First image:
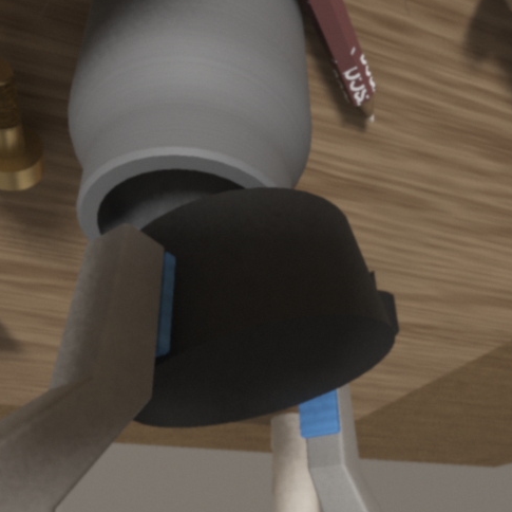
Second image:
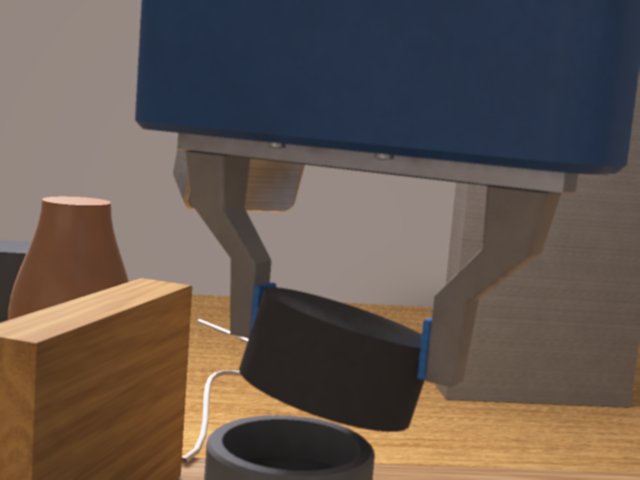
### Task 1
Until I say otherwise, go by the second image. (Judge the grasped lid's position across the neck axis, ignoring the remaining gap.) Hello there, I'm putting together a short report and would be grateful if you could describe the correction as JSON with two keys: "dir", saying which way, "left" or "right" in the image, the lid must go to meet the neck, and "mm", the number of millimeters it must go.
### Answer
{"dir": "left", "mm": 8.6}
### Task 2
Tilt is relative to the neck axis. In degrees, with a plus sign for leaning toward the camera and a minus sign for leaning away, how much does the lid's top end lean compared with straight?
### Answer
-4.7°
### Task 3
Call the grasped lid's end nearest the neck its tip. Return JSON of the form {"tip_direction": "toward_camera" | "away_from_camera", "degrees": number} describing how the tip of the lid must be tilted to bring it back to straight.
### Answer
{"tip_direction": "away_from_camera", "degrees": 4.7}
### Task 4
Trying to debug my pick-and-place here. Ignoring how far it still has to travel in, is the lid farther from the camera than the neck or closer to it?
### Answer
Farther
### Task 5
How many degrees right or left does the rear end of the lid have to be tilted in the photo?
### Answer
13.4° left.
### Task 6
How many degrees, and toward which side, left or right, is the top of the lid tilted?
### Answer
13.4 degrees, right
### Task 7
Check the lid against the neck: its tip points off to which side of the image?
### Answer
Left
